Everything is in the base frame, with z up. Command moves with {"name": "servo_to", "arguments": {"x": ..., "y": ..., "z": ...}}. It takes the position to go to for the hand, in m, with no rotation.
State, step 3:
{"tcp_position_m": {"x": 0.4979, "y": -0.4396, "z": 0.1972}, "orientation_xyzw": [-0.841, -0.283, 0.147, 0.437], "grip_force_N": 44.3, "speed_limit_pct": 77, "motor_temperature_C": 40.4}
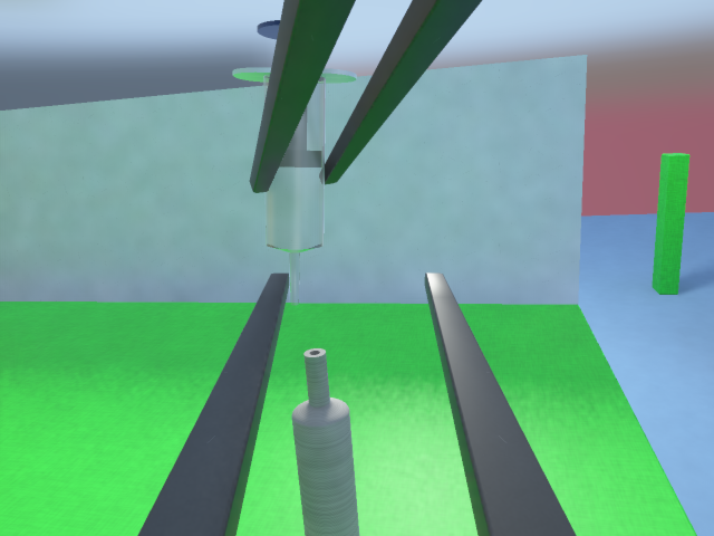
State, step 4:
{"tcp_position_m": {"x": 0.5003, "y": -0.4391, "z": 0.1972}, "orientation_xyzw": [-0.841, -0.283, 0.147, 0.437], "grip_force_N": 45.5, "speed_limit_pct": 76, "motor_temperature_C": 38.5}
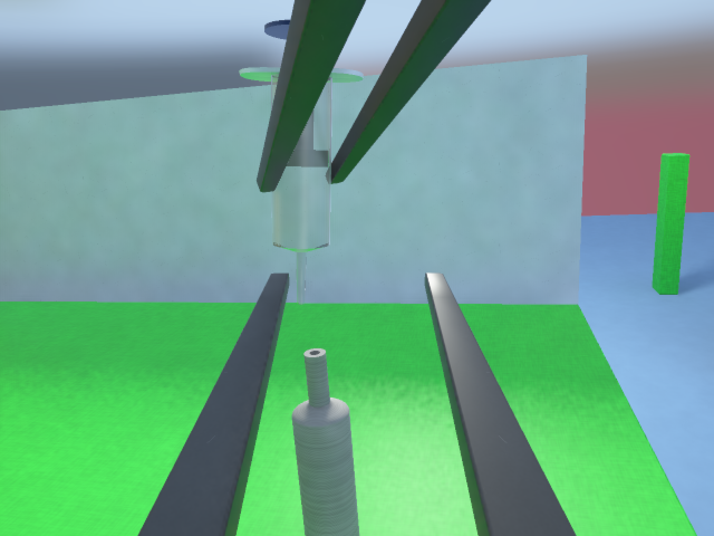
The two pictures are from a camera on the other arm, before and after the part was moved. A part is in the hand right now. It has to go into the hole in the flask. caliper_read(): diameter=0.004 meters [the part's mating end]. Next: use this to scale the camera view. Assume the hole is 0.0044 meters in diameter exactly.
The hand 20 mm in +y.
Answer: {"name": "servo_to", "arguments": {"x": 0.5003, "y": -0.4191, "z": 0.1972}}
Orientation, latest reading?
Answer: [-0.841, -0.283, 0.147, 0.437]
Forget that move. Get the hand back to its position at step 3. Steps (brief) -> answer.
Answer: Now at {"x": 0.5003, "y": -0.4391, "z": 0.1972}
Move by {"x": -0.0024, "y": -0.0005, "z": 0.0000}
x: 0.5003 - 0.0024 = 0.4979
y: -0.4391 - 0.0005 = -0.4396
z: 0.1972 + 0.0000 = 0.1972
Final answer: {"name": "servo_to", "arguments": {"x": 0.4979, "y": -0.4396, "z": 0.1972}}
